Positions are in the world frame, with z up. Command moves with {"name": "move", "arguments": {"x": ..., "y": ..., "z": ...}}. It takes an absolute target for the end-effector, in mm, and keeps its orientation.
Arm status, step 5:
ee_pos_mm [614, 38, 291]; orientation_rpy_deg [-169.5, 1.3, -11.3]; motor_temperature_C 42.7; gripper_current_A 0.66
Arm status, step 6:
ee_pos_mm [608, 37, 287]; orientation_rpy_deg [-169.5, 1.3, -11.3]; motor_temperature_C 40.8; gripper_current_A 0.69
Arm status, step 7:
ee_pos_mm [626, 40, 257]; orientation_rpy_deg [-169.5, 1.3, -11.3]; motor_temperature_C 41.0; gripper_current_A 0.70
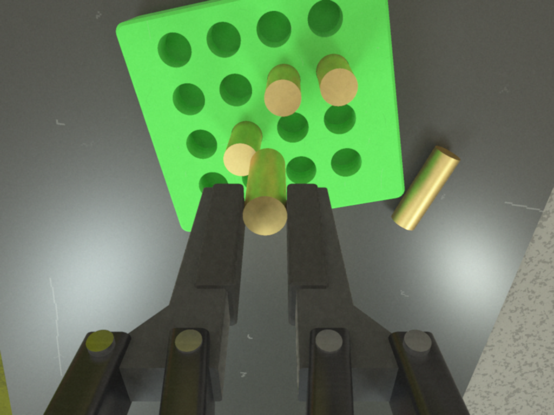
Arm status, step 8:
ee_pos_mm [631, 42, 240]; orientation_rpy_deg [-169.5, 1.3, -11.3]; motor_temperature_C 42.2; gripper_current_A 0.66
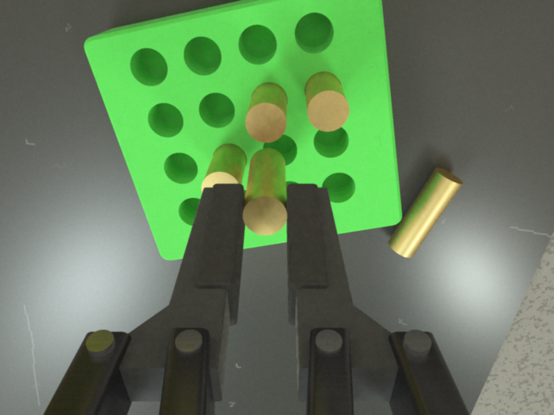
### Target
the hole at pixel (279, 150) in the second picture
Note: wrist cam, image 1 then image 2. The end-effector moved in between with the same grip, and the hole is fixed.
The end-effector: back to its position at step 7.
{"name": "move", "arguments": {"x": 626, "y": 40, "z": 257}}
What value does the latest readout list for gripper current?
0.66 A
